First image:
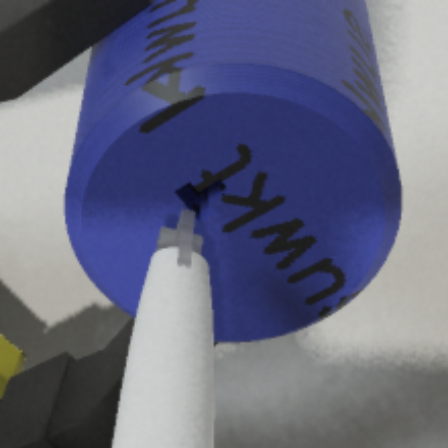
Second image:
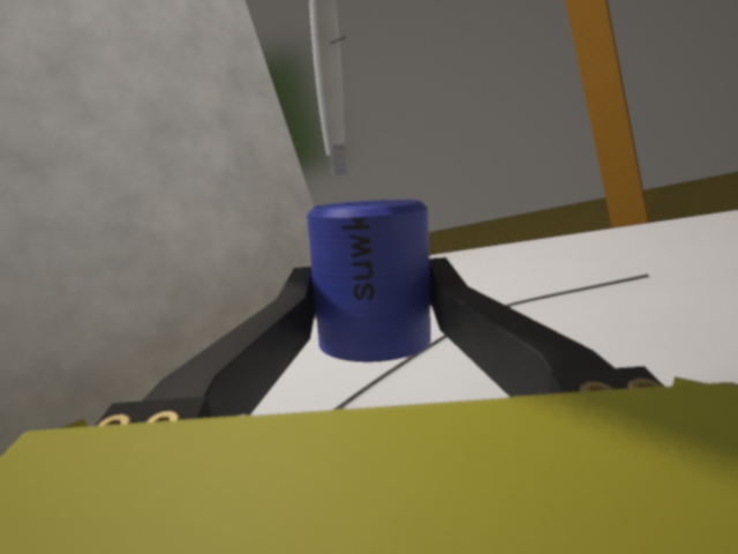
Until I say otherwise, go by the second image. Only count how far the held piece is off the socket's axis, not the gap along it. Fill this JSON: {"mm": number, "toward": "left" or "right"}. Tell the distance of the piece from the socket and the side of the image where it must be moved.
{"mm": 3, "toward": "right"}
